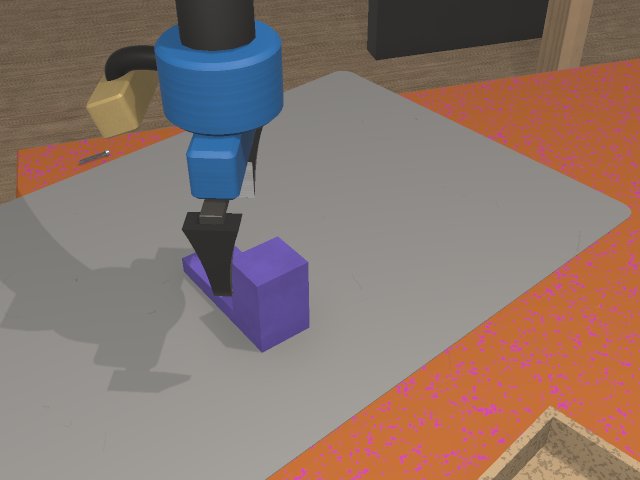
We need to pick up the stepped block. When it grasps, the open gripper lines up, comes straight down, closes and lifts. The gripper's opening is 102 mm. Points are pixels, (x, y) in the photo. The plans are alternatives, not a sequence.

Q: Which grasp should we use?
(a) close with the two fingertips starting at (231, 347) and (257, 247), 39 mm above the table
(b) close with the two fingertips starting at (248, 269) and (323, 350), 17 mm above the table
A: (b)
